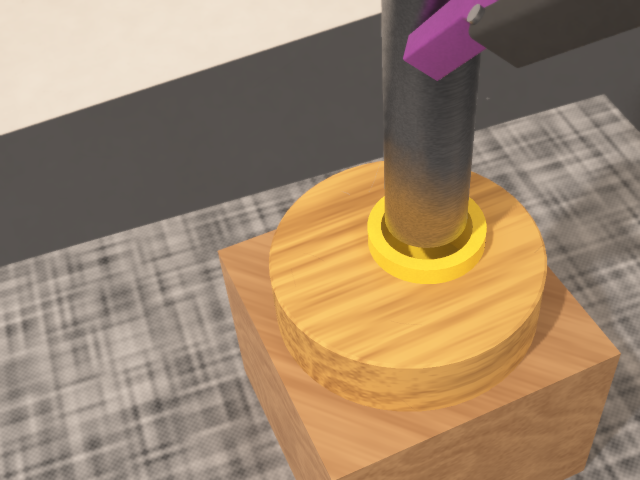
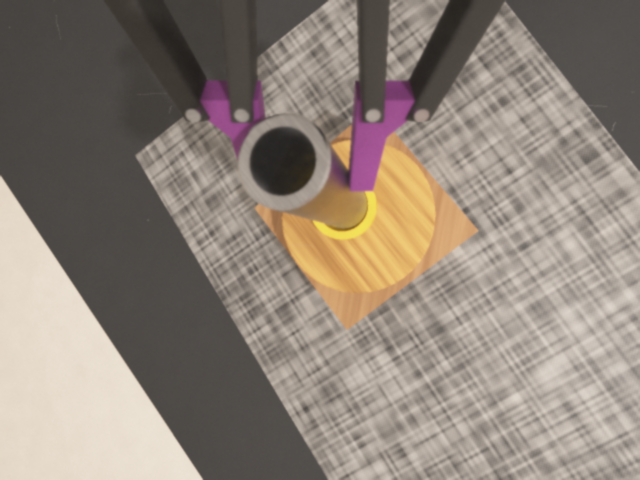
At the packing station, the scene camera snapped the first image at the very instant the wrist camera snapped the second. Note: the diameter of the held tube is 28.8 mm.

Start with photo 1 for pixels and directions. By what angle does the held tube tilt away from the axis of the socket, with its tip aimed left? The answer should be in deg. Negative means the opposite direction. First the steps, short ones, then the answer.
Tip at (425, 217)
50 mm back along its center line: (429, 106)
If it were straight, that would be at (429, 105)
The difference has a component of 0.2 px right
At about 3.25 px/mm, that's 0.2 / 3.25 = 0.1 mm
Its back end leans asin(0.1 / 50) = 0° that way
Answer: 0
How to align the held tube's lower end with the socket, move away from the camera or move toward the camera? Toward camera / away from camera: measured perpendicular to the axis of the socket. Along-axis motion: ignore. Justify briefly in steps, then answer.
Tip at (425, 217), socket at (426, 225)
Gap along the axis ≈ 6.1 mm
Pushed straight in, it lands at (425, 228)
Its miss has a component of 3.9 px toward the camera
Scale that way ≈ 2.05 px/mm
Offset = 3.9 / 2.05 = 1.9 mm
Answer: Away
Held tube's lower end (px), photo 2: (343, 204)
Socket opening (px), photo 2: (342, 205)
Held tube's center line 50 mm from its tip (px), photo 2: (329, 194)
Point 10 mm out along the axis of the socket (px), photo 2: (339, 204)
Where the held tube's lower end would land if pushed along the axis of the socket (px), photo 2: (345, 205)
